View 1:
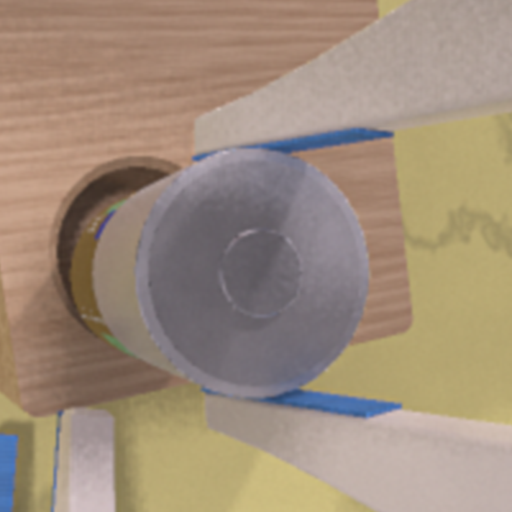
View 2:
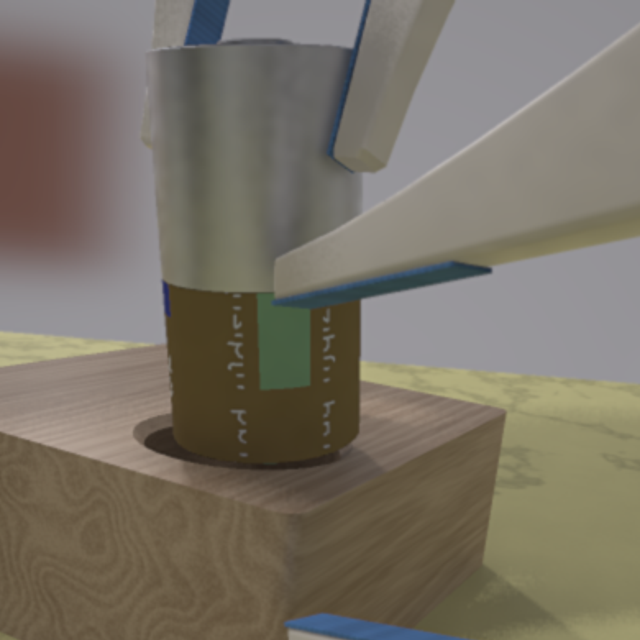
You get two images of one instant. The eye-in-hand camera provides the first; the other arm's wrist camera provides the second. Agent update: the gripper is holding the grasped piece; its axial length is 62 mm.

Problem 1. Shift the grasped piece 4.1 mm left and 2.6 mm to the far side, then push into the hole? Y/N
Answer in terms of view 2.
No. Tilt the grasped piece's rear end 6° right and 5° to the far side, pivoting on its tip. Then make that move, and push it straight in.
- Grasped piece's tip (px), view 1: [152, 275]
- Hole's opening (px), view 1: [144, 252]
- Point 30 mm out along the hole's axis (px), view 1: [205, 250]
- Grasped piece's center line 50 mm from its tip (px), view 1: [231, 273]
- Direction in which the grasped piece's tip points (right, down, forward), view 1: [-0.32, 0.00, 0.95]
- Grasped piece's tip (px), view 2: [267, 430]
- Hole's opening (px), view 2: [244, 436]
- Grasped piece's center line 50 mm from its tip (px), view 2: [257, 128]
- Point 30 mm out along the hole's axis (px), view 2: [255, 267]
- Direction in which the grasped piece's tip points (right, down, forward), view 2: [0.01, 0.92, 0.38]
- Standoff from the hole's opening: 2.1 mm
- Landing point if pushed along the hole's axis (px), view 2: [266, 441]
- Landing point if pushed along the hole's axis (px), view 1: [148, 275]
